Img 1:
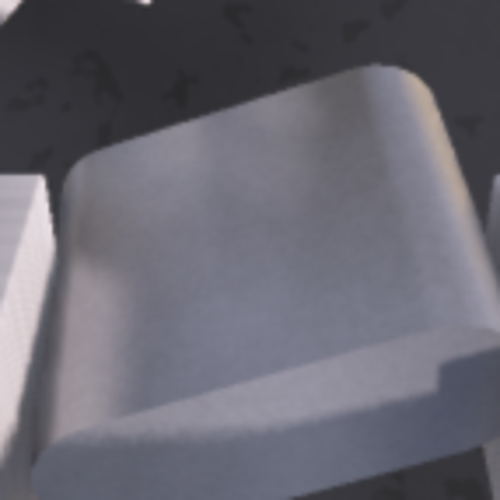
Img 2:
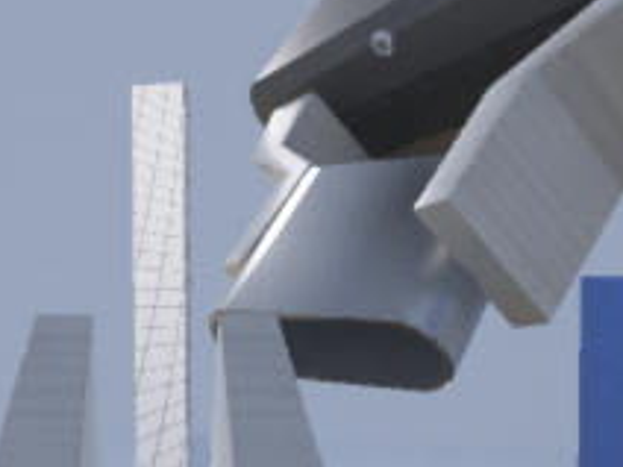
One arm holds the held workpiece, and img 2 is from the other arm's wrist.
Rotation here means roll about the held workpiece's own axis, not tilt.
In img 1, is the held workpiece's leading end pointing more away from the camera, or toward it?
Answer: away
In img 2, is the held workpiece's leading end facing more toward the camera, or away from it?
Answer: toward
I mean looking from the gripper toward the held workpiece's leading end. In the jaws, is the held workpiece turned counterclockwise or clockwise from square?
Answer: counterclockwise
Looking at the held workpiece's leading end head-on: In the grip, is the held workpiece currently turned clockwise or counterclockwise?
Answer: clockwise
